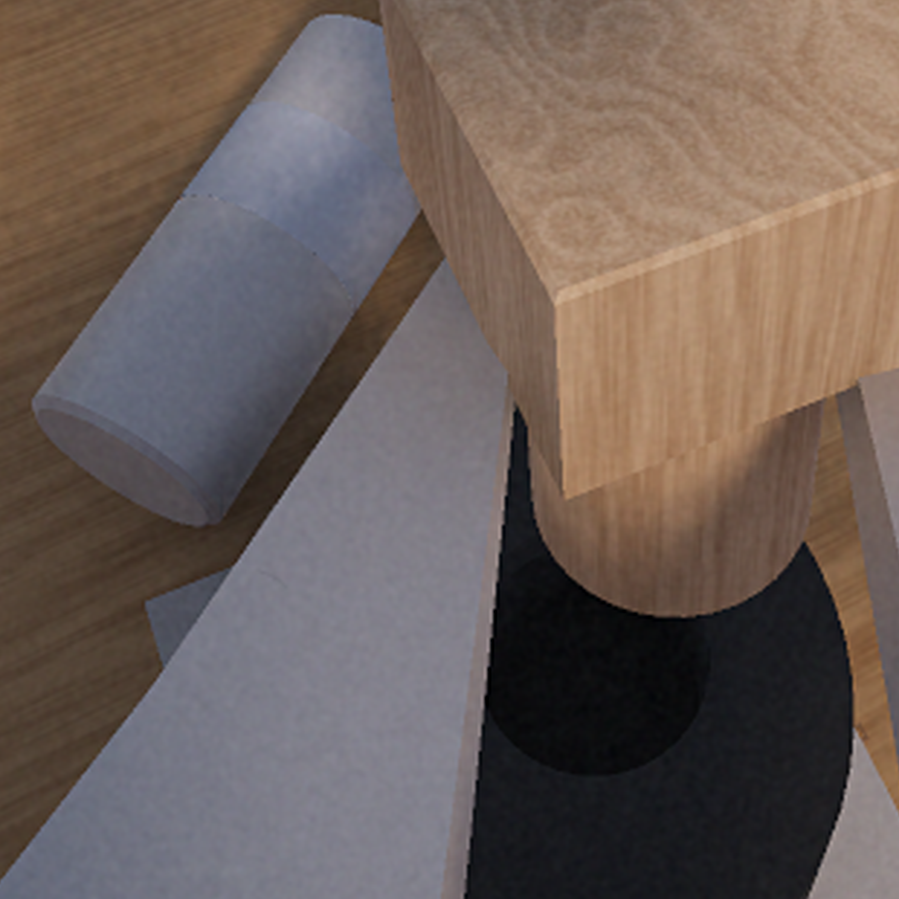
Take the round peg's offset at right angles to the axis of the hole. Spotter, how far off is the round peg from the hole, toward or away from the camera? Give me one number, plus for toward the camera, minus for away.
+2.7 mm
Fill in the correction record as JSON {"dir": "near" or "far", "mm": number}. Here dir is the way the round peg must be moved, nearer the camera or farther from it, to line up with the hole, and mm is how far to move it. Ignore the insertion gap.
{"dir": "far", "mm": 2.7}
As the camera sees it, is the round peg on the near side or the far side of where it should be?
the near side
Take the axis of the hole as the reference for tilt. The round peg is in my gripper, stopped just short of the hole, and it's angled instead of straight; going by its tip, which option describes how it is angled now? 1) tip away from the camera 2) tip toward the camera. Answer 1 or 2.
2
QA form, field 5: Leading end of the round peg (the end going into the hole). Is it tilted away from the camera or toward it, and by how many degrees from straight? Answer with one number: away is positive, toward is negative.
-7°
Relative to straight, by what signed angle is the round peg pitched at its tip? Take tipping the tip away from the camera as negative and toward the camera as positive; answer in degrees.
+7°
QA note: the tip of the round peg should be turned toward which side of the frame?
Left
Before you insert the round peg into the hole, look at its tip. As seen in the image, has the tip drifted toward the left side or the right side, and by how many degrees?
The right side, 2 degrees
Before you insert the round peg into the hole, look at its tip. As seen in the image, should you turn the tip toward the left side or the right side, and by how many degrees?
The left side, 2 degrees
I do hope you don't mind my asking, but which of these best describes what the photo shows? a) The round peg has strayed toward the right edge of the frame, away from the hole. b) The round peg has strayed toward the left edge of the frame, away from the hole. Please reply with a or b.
a
